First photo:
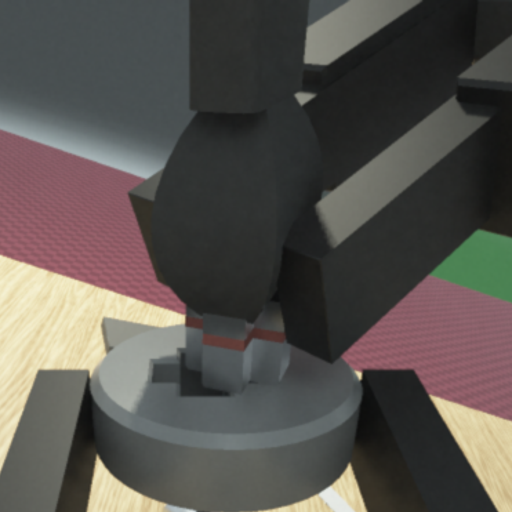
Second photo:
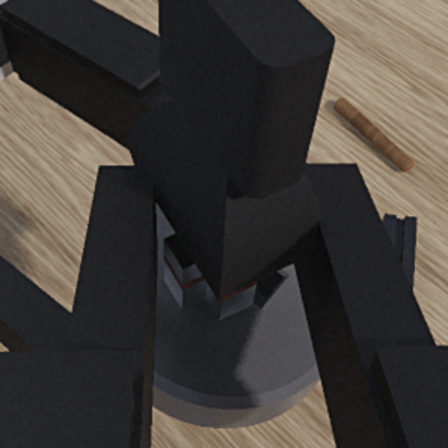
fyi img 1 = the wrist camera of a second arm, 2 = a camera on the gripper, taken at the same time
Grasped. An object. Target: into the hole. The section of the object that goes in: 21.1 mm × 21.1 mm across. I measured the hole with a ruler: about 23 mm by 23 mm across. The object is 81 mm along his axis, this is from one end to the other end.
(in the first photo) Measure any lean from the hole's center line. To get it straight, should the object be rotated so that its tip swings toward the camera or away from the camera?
Toward the camera
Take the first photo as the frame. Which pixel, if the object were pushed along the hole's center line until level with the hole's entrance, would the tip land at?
(236, 371)
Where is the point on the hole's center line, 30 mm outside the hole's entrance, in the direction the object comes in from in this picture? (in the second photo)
(251, 191)
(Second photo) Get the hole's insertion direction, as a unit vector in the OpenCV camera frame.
[-0.06, 0.57, 0.82]
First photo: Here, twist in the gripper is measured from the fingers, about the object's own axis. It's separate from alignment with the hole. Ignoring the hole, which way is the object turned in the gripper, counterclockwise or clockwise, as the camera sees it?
It's turned counterclockwise in the gripper.
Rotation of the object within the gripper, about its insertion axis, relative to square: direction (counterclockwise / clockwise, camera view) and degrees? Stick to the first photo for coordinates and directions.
counterclockwise, 27°
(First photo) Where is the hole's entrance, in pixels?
(203, 370)
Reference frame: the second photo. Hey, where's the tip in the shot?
(212, 278)
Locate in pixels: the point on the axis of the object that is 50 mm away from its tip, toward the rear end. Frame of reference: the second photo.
(226, 136)
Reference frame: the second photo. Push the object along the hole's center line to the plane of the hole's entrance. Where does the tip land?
(212, 280)
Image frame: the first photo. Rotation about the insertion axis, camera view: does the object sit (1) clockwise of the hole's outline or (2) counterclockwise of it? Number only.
1
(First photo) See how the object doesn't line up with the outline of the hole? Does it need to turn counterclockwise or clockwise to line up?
counterclockwise
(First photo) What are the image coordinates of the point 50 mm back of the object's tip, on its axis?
(249, 121)
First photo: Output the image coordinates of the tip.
(237, 368)
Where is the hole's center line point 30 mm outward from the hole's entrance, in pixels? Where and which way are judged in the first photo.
(206, 234)
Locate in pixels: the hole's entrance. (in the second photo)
(234, 261)
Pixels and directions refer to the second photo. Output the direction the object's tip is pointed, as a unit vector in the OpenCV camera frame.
[-0.02, 0.60, 0.80]
